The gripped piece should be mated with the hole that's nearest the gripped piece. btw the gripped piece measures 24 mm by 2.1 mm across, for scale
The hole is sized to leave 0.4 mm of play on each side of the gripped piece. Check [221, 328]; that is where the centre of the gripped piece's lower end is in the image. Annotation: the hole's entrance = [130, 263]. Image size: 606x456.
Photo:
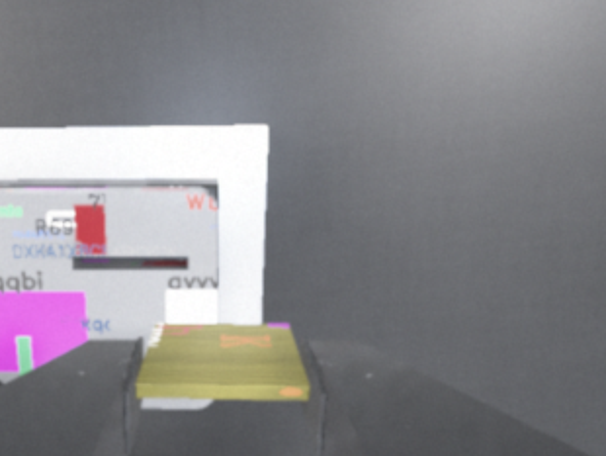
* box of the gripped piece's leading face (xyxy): [156, 322, 288, 334]
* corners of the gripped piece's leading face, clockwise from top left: [156, 322], [288, 323], [287, 334], [156, 333]

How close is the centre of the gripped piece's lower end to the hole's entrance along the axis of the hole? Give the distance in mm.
Hard to tell from nearly end-on: about 19 to 35 mm. A side view would settle it.
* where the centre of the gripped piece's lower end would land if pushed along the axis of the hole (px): [219, 298]
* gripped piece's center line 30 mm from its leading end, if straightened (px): [225, 387]

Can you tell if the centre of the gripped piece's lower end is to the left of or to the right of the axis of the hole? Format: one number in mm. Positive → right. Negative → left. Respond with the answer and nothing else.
+19.1

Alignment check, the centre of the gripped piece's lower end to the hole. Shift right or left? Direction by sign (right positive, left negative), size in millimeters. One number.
-19.1

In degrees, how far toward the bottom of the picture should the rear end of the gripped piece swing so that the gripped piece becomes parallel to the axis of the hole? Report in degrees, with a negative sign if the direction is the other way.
0

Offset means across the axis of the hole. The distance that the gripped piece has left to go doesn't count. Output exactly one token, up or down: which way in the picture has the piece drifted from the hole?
down
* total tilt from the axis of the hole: 1°
